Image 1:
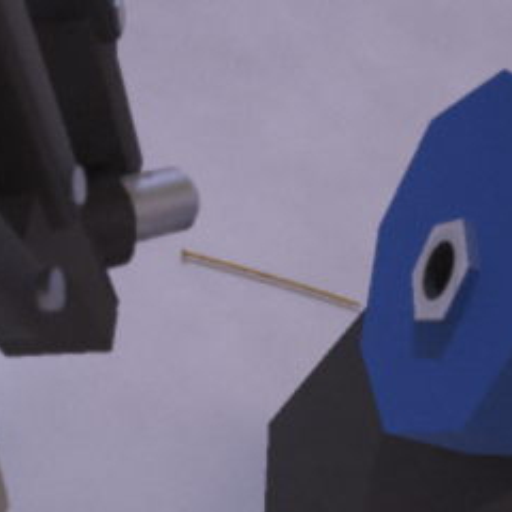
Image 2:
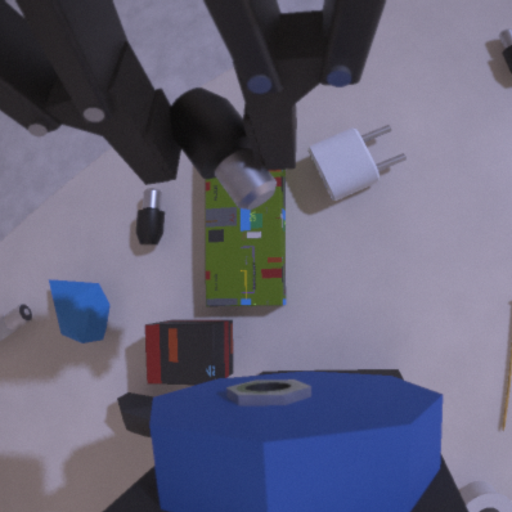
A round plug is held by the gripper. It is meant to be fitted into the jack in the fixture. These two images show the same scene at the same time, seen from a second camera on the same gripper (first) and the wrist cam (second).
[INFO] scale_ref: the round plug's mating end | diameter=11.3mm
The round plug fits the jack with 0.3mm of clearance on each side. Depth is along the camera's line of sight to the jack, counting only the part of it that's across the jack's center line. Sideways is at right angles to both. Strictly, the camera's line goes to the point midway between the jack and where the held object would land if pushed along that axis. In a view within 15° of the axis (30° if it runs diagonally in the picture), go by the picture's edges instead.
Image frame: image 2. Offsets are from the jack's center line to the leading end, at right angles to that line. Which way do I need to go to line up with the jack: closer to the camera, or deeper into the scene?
Deeper into the scene.
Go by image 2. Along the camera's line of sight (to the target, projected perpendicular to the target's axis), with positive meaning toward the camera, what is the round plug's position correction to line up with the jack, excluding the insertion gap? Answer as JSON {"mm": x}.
{"mm": -0.9}
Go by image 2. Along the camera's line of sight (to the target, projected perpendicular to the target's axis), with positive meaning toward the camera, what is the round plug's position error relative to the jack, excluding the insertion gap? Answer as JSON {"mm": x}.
{"mm": 0.9}
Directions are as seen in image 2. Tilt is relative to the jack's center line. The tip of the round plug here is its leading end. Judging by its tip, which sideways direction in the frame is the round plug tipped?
Right
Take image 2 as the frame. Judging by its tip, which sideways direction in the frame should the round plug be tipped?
Left
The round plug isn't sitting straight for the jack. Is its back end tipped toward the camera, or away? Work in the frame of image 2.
Away
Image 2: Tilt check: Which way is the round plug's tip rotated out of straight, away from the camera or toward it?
The tip is rotated 6° toward the camera.
